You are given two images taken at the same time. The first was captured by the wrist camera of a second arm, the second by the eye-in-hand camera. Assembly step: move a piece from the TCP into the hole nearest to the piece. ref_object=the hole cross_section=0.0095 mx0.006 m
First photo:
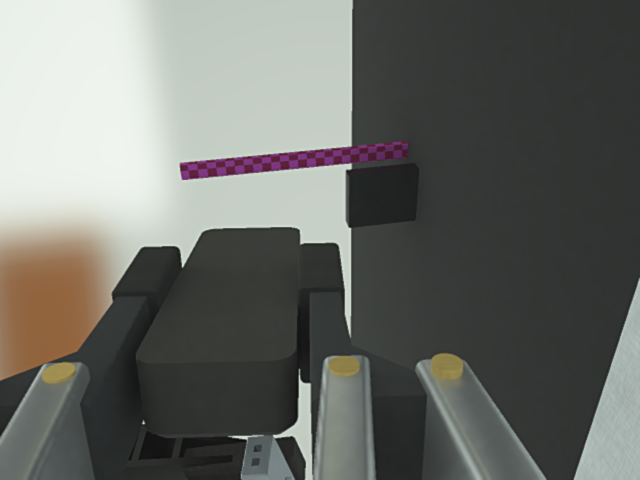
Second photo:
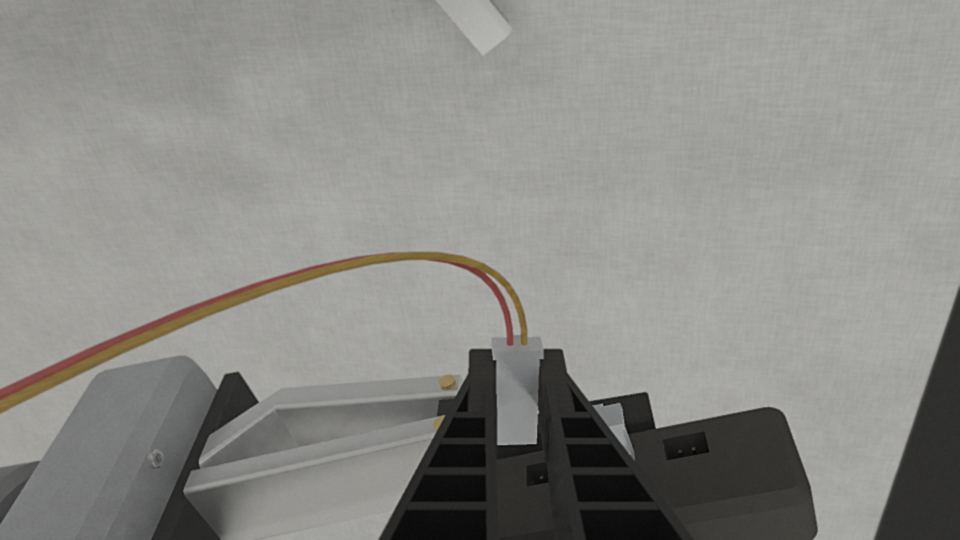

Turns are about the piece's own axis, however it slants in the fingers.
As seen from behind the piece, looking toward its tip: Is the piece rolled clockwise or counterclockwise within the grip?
Counterclockwise
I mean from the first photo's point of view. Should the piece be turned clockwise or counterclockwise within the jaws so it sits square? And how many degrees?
Counterclockwise, 2°
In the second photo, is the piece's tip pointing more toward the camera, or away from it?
Away
